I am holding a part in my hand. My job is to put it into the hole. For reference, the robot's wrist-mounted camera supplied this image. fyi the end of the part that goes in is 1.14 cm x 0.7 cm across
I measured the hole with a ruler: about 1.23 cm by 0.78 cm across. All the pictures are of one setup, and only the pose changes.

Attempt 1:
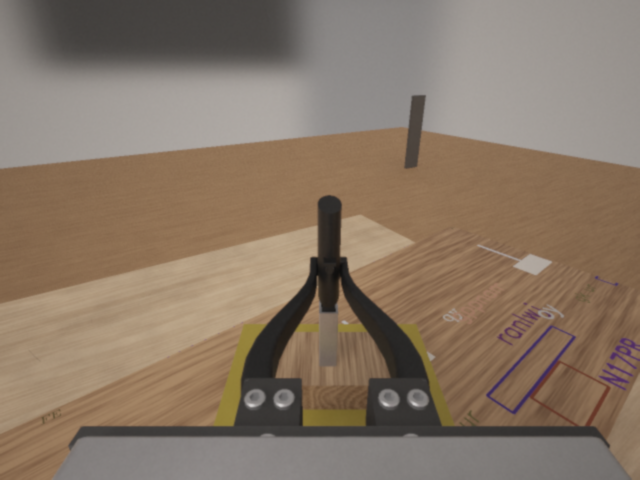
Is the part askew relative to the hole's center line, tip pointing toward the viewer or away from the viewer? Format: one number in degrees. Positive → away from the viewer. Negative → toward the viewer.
0

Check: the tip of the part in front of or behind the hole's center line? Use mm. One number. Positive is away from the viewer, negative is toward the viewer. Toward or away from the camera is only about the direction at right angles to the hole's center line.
0.0

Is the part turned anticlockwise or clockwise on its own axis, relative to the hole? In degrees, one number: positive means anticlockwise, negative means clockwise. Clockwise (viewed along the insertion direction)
0

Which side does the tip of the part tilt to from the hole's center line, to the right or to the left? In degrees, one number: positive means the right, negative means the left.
0
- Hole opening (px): (328, 305)
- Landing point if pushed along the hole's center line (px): (328, 305)

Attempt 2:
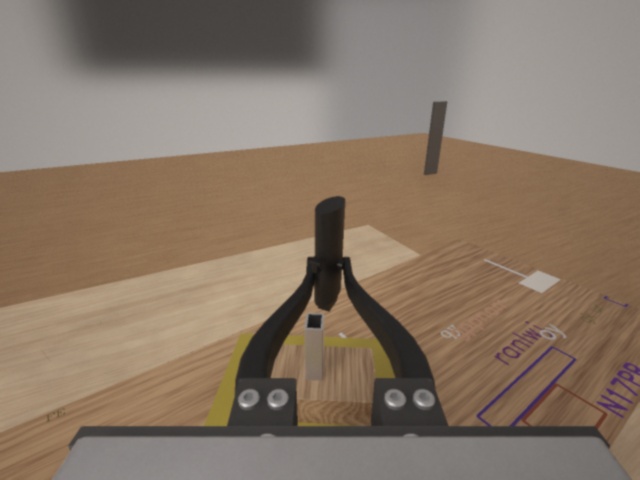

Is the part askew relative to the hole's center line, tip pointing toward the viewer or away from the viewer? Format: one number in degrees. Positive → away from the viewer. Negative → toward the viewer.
2

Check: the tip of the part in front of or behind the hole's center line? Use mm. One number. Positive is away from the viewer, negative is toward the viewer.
-0.3

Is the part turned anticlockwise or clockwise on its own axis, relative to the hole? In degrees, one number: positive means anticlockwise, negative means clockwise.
-22

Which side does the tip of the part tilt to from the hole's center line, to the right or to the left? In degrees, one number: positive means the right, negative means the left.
-1
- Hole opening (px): (314, 321)
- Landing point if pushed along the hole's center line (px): (327, 321)

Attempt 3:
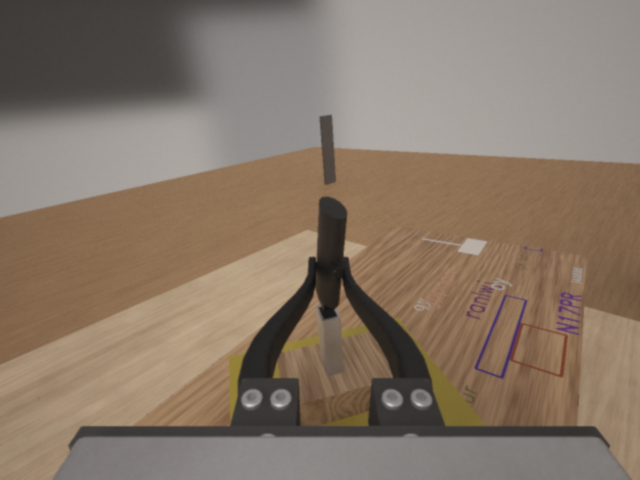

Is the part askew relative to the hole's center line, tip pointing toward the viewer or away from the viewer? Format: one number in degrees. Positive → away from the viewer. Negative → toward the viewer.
8

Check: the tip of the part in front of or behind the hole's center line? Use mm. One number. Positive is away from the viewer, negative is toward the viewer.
3.9

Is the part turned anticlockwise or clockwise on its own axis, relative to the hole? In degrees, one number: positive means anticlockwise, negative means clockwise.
1

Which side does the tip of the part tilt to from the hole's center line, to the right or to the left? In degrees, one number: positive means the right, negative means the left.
-7
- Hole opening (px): (327, 311)
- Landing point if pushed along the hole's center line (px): (326, 307)

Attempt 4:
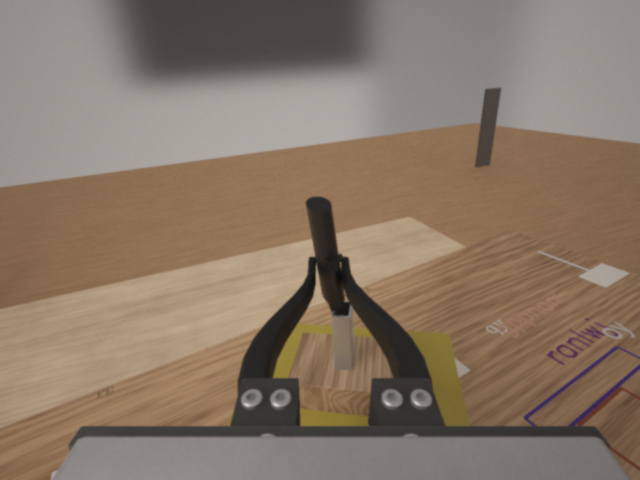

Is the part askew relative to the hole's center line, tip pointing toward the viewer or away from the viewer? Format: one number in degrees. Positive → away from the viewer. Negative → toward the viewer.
0

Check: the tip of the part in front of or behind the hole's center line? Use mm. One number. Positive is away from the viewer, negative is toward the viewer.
0.8

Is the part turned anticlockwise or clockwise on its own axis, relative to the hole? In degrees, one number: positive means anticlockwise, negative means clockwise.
23

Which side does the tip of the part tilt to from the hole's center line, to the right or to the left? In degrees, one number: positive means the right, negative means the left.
5
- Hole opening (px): (342, 308)
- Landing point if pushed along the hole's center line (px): (334, 307)

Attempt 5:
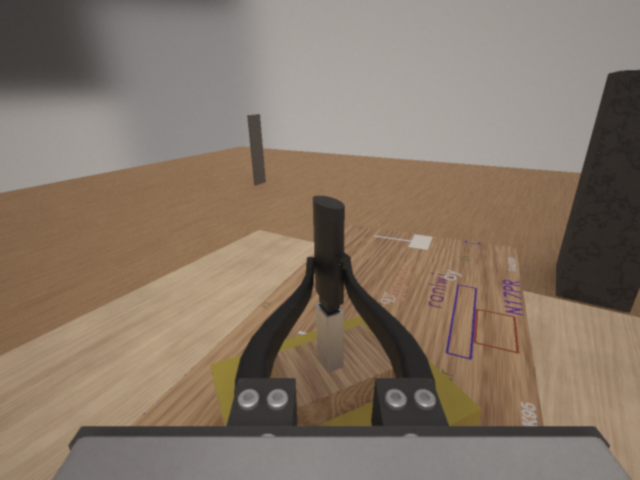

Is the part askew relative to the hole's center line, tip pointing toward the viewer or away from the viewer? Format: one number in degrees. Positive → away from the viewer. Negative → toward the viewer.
0

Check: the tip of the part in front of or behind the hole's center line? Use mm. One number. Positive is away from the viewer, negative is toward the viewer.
0.2

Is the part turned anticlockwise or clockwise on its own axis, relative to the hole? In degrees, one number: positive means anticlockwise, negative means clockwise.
0

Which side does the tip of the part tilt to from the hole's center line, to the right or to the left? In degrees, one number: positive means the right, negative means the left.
0
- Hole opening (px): (329, 308)
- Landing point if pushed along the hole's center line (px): (329, 307)

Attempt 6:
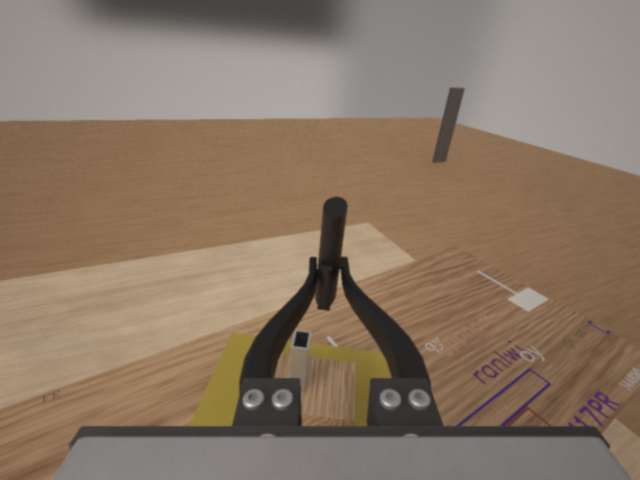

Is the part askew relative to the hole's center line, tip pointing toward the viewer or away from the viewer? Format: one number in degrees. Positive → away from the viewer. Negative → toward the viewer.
0

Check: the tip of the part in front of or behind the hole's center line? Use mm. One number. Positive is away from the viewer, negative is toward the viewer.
0.6

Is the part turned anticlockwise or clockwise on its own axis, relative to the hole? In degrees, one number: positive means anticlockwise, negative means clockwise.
-3

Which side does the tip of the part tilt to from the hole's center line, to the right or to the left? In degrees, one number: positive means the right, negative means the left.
0
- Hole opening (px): (301, 339)
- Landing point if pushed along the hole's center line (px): (320, 340)

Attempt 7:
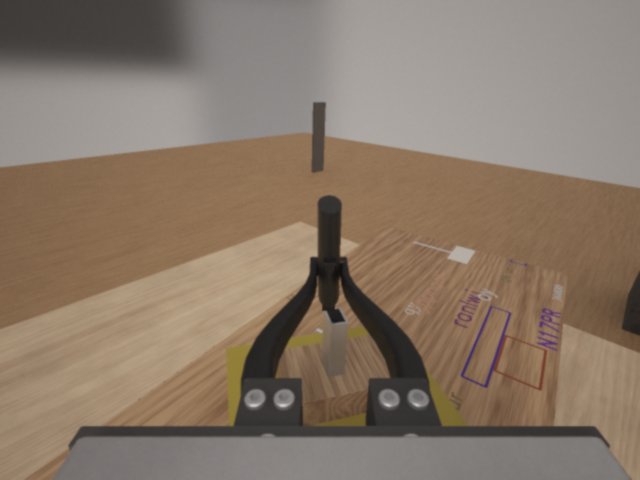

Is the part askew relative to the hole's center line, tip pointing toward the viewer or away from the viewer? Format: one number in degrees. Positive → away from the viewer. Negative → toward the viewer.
1

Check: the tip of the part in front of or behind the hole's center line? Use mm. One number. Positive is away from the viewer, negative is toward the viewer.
-0.5

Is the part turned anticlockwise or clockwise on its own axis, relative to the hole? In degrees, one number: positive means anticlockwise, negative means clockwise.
-15

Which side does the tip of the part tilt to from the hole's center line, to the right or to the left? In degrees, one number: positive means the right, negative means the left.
2
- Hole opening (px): (335, 315)
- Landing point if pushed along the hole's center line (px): (327, 315)

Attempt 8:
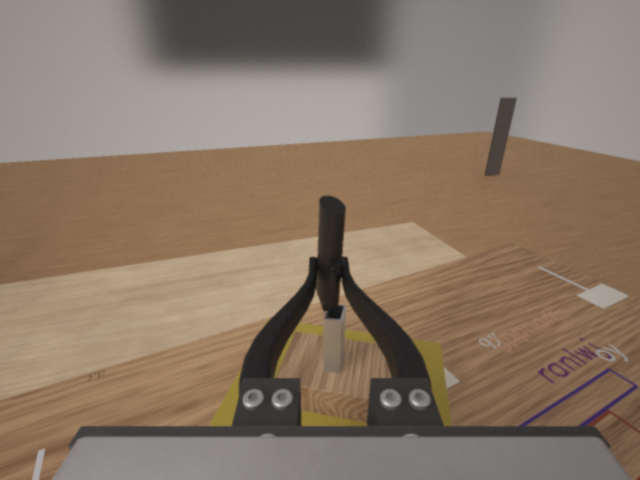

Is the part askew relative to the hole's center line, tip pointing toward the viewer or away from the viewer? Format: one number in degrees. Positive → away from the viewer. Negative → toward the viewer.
1

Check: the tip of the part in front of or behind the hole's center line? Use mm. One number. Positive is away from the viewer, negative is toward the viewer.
1.5

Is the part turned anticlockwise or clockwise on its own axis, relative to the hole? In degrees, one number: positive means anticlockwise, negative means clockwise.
24

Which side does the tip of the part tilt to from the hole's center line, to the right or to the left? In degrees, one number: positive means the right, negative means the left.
-2
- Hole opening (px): (335, 311)
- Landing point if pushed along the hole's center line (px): (326, 309)
